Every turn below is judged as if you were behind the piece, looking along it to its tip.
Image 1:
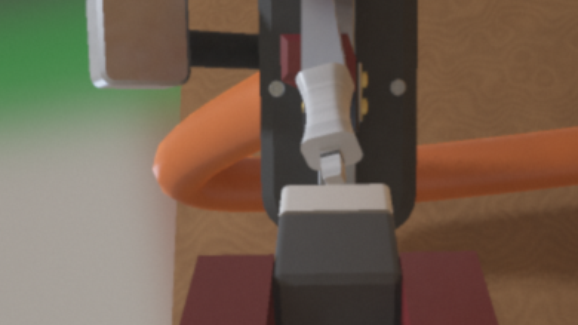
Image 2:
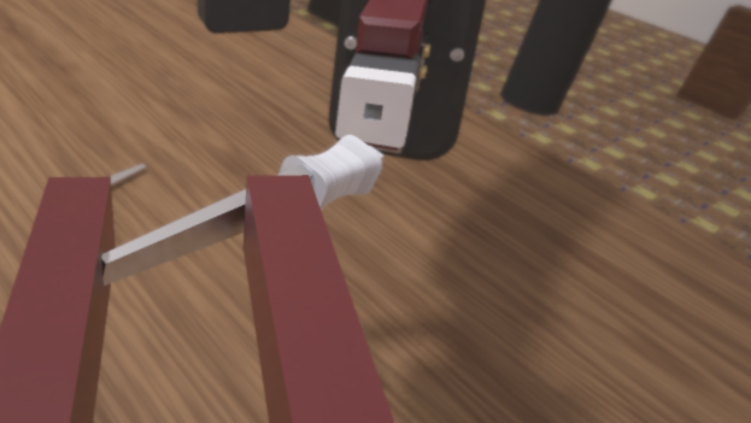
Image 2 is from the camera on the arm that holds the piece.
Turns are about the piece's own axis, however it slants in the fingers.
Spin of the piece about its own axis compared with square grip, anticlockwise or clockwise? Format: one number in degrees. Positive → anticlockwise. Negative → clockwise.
-21

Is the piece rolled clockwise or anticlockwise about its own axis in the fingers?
Clockwise
